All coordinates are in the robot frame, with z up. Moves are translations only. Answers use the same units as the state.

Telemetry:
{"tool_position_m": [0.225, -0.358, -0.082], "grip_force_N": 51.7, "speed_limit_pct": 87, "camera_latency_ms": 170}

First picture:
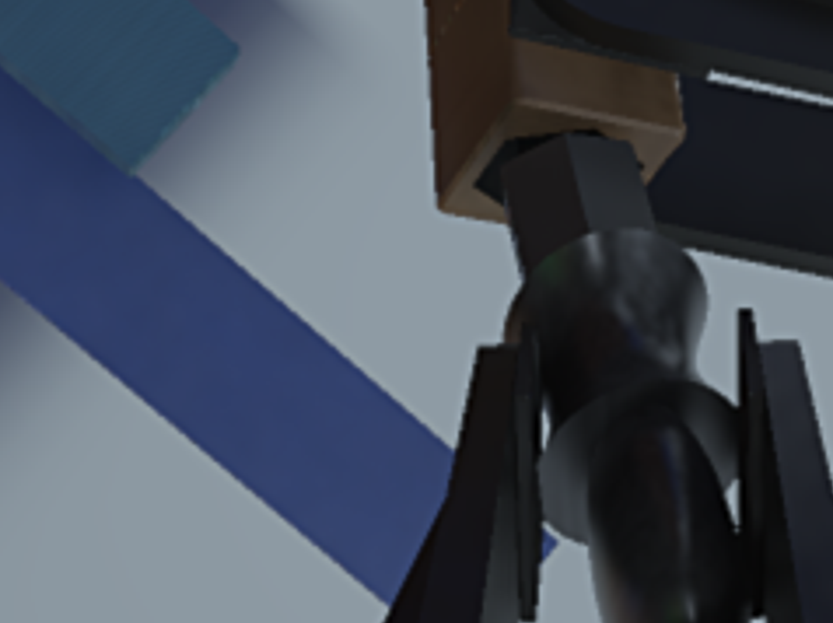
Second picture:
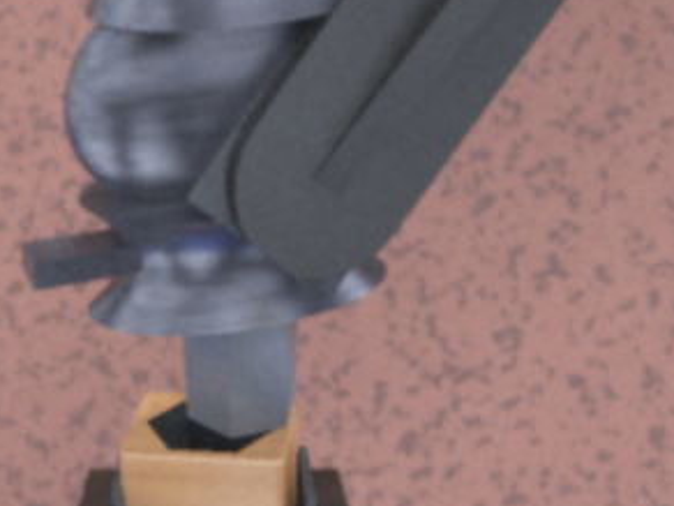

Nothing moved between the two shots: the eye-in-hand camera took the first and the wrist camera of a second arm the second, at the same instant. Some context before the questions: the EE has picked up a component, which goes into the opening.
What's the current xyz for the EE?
[0.225, -0.358, -0.082]
